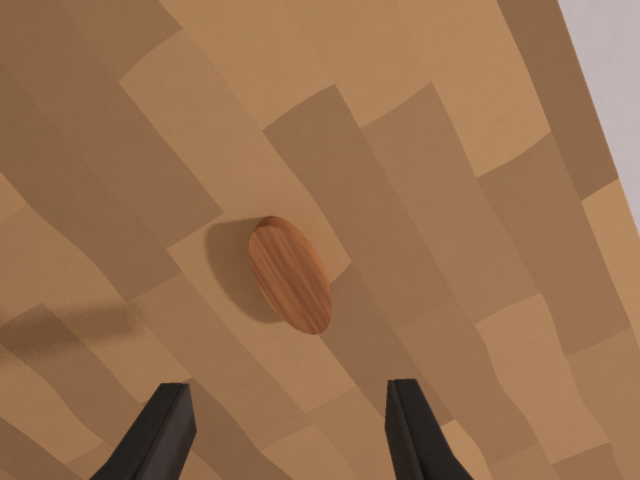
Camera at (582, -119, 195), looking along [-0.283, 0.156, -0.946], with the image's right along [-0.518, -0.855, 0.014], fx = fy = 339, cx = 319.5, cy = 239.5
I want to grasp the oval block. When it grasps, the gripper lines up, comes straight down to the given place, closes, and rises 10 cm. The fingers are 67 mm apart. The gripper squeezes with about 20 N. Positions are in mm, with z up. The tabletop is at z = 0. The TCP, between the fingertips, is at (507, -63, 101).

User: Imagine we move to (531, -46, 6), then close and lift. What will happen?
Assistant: A finger hits the oval block on the way in.
